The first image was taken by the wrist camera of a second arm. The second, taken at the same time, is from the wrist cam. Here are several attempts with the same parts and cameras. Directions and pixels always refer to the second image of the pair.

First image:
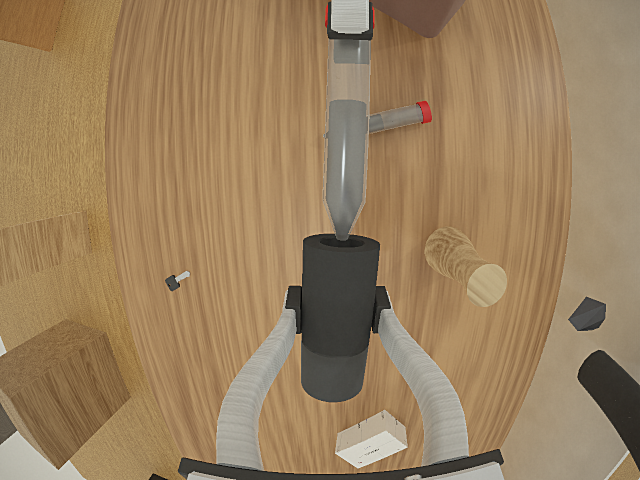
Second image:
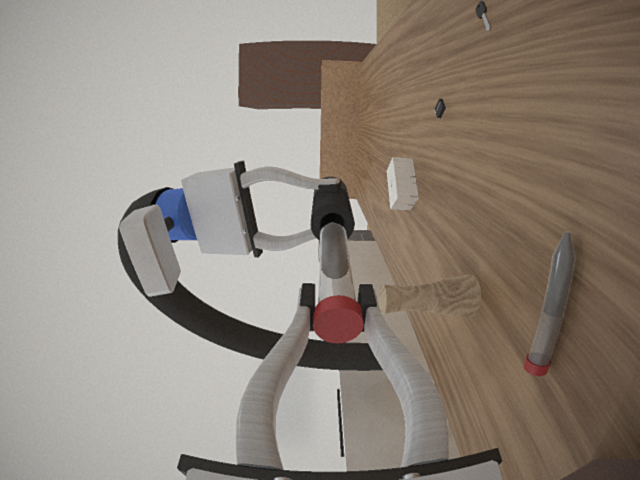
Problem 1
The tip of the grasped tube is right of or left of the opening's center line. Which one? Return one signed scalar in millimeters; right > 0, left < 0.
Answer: 0.0

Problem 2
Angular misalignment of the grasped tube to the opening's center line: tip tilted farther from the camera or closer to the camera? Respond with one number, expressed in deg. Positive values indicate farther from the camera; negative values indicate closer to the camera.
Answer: 0

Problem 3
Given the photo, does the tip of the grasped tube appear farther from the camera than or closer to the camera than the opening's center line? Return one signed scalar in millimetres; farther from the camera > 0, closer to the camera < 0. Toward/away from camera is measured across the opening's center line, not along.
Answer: 0.0
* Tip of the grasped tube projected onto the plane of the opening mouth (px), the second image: (332, 224)
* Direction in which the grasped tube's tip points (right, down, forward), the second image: [0.01, -0.46, 0.89]
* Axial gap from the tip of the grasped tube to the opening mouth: 1.1 mm

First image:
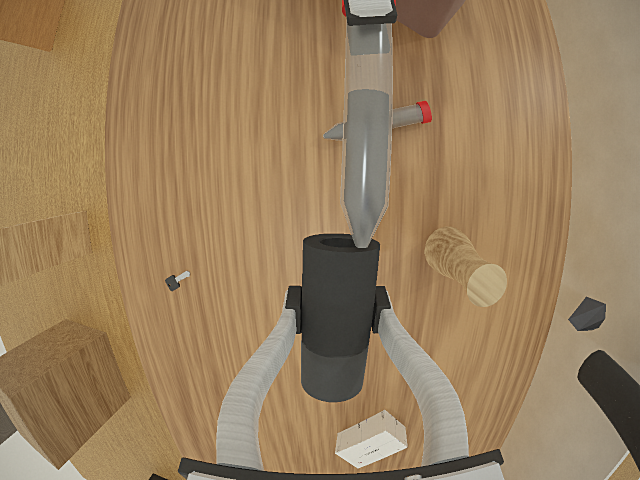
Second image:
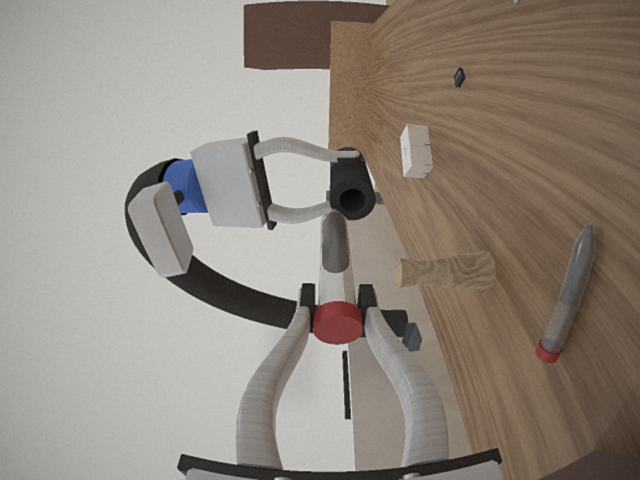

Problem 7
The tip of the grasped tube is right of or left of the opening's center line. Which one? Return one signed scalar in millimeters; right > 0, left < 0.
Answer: -14.8

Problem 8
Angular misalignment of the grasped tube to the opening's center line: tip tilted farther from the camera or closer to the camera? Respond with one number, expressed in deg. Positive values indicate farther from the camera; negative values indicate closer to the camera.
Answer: 0

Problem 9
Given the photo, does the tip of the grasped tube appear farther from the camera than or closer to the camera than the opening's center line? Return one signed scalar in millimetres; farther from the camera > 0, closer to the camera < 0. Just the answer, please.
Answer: 7.0
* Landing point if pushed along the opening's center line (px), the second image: (333, 210)
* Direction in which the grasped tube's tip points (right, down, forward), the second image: [0.02, -0.58, 0.82]
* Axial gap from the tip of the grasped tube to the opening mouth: 1.9 mm

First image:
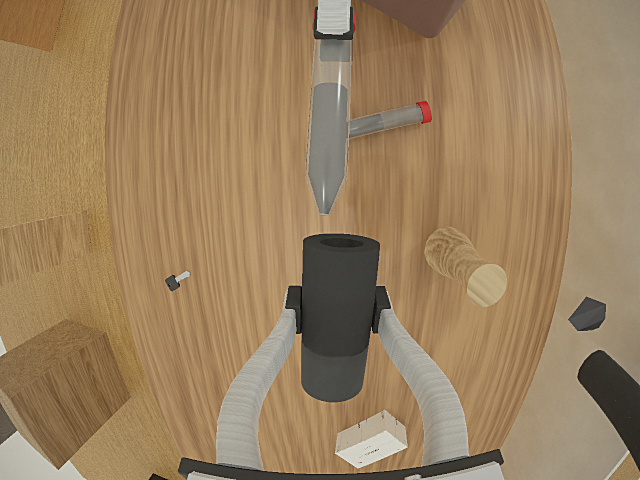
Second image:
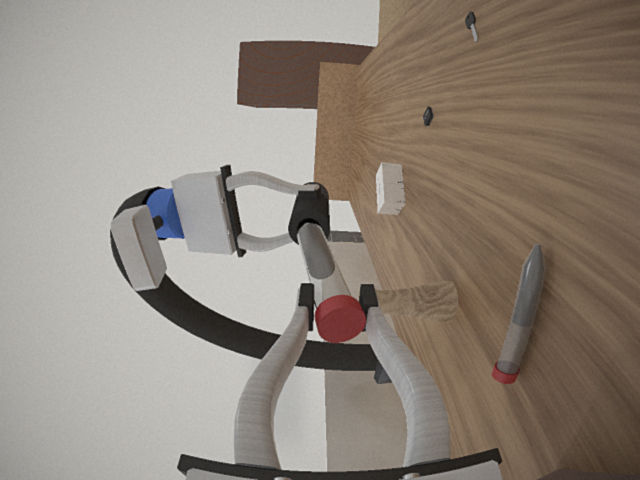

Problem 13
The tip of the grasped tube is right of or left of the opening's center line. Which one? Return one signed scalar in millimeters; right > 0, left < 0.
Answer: -1.8

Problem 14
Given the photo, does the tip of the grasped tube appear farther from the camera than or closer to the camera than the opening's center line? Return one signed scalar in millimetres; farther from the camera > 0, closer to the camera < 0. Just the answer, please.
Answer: -8.2
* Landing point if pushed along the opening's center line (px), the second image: (307, 219)
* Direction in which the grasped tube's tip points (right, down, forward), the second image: [-0.18, -0.45, 0.87]
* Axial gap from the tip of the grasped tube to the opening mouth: 11.5 mm

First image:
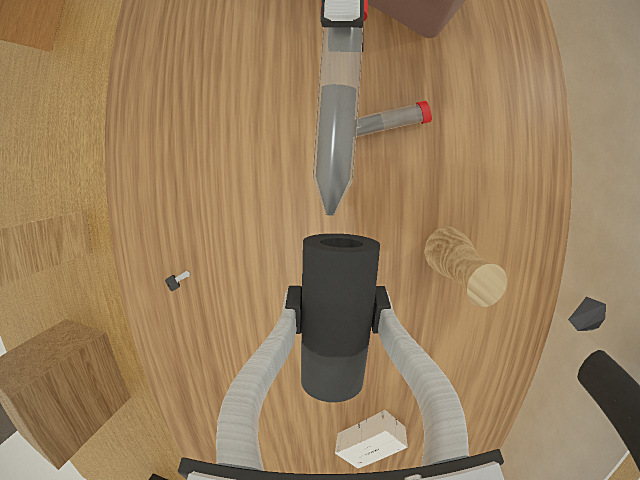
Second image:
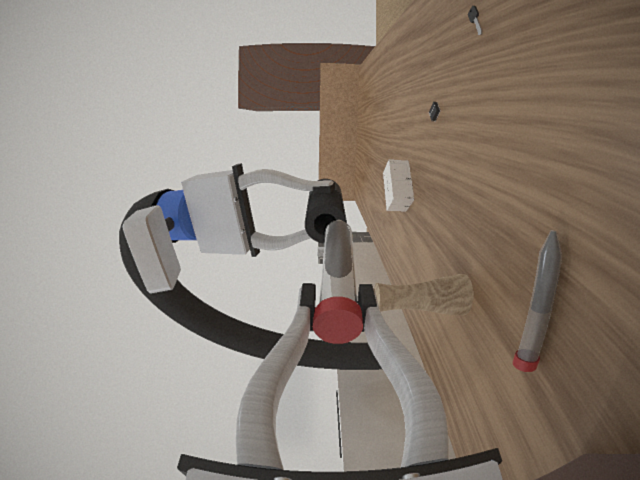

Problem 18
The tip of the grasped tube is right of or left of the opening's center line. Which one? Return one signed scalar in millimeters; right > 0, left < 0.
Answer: 10.4

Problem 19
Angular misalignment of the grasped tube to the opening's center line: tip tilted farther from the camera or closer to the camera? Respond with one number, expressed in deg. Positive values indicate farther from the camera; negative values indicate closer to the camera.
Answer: -2

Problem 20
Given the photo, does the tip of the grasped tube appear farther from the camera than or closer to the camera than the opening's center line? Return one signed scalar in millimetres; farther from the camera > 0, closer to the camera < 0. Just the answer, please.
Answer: -5.9
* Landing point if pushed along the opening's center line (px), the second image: (338, 217)
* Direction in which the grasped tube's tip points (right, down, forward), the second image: [0.06, -0.49, 0.87]
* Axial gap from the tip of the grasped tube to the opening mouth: 10.4 mm

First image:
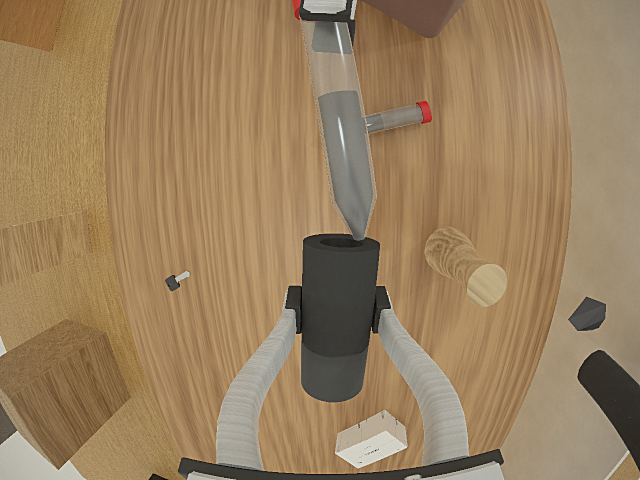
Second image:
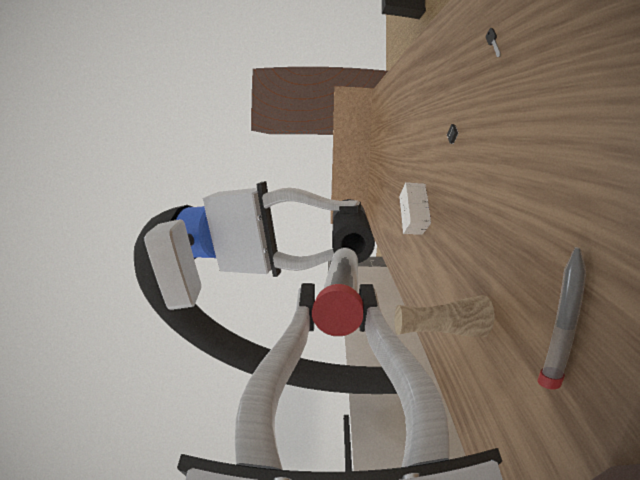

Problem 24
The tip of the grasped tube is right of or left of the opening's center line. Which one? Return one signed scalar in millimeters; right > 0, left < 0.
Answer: -7.2

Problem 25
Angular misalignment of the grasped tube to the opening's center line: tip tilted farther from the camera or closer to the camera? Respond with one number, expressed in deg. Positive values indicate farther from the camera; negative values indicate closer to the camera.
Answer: 12

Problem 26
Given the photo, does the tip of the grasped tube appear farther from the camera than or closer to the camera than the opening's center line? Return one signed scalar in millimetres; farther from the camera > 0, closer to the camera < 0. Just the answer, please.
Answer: 6.7
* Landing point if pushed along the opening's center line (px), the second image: (345, 253)
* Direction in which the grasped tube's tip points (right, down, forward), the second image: [0.12, -0.19, 0.97]
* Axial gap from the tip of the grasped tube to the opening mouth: 3.3 mm
